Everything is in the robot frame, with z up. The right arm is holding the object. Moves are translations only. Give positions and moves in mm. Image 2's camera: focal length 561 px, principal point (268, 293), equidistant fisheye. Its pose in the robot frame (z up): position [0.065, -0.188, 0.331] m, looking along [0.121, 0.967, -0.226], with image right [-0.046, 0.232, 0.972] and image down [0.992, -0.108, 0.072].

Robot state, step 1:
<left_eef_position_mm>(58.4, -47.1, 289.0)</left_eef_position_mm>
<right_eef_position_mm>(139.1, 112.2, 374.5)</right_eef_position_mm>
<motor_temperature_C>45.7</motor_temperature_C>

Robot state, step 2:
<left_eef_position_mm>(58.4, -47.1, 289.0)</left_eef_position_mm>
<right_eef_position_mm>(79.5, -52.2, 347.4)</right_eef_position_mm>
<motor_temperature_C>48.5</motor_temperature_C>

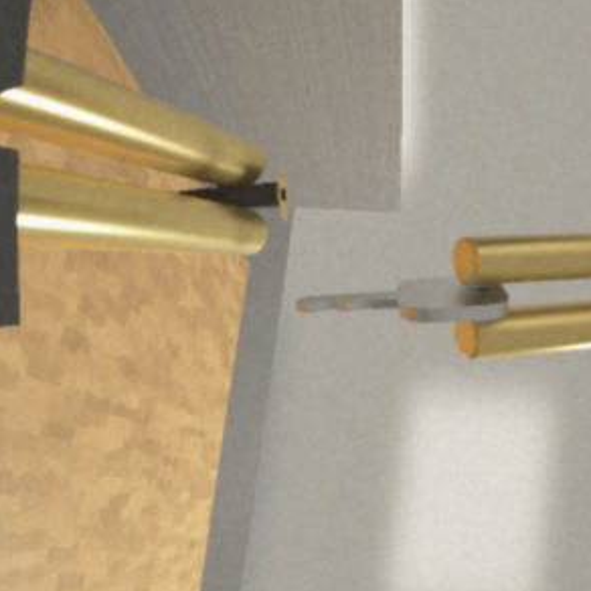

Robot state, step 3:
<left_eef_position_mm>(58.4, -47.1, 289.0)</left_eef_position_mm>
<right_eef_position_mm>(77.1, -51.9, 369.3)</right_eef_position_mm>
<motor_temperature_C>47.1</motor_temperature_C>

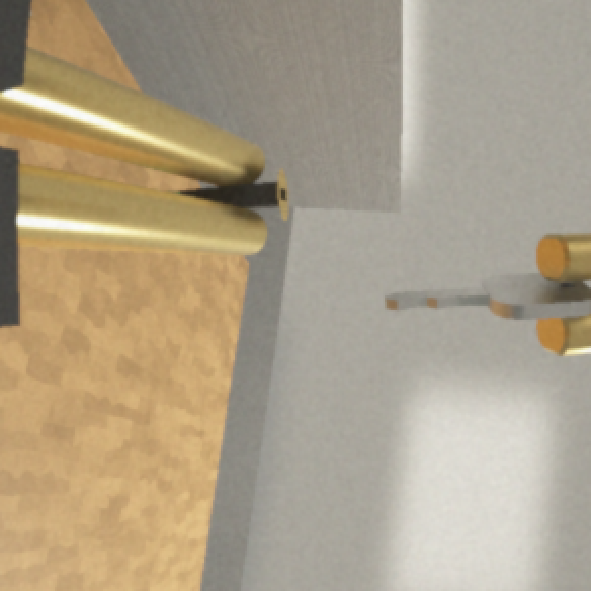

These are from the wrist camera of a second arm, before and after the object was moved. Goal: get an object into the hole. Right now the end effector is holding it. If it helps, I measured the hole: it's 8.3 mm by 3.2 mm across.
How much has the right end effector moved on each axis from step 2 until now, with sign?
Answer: (-2.4, 0.3, 21.9)
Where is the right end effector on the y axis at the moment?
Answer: -51.9
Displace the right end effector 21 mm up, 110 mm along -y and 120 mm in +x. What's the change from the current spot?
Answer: (120.0, -110.0, 21.0)
